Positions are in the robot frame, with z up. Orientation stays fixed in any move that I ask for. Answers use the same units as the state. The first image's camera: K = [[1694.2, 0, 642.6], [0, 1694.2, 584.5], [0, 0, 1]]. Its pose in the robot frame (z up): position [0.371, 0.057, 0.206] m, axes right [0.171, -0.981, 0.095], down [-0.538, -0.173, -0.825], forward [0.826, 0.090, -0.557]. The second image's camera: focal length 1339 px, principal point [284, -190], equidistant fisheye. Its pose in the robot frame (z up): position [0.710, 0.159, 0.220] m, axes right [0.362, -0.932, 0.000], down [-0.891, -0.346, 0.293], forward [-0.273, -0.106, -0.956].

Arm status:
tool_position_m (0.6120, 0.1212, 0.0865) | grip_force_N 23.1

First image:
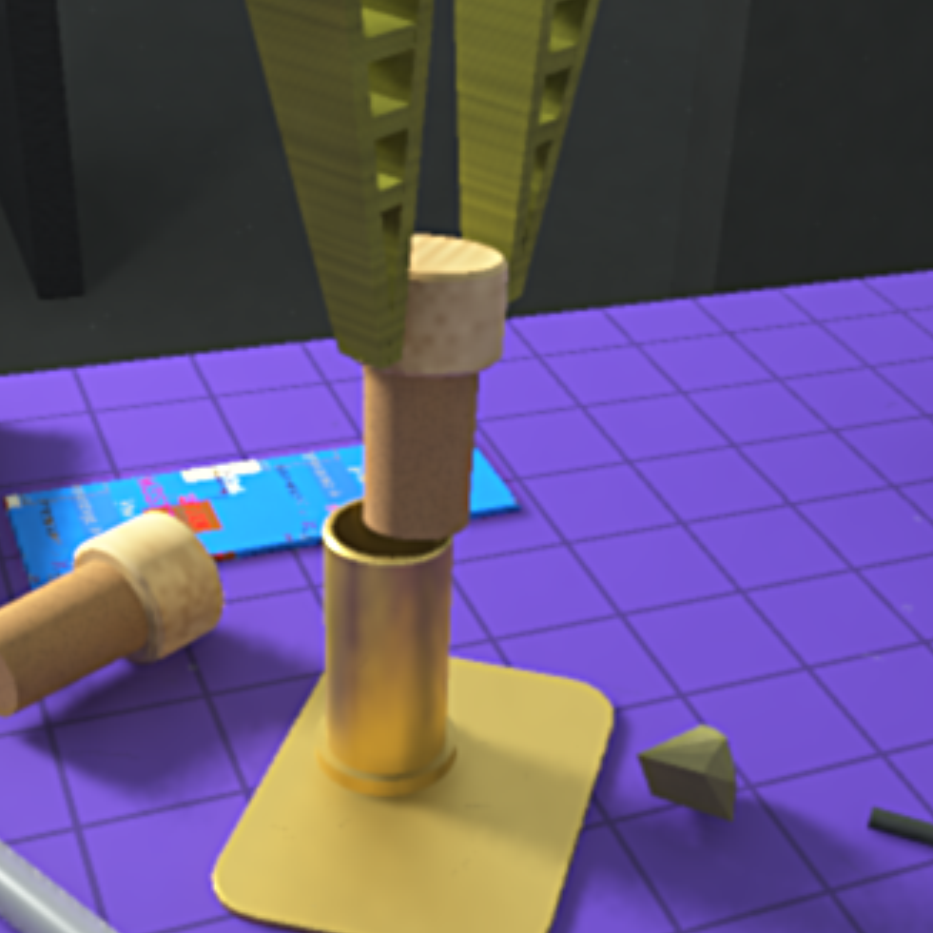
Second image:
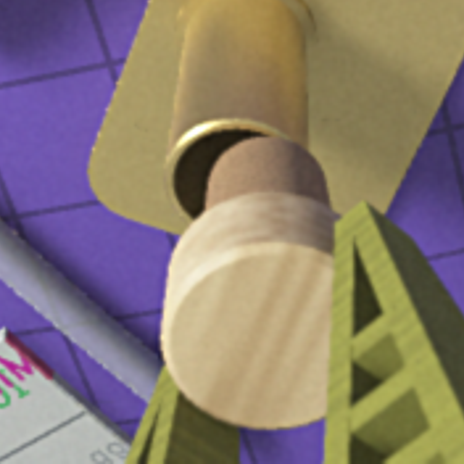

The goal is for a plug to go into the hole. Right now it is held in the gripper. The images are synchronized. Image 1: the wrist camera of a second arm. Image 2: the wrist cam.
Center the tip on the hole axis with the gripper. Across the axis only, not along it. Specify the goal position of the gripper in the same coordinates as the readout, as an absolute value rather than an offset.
(0.6107, 0.1256, 0.0865)
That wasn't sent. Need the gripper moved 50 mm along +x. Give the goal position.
(0.6620, 0.1212, 0.0865)
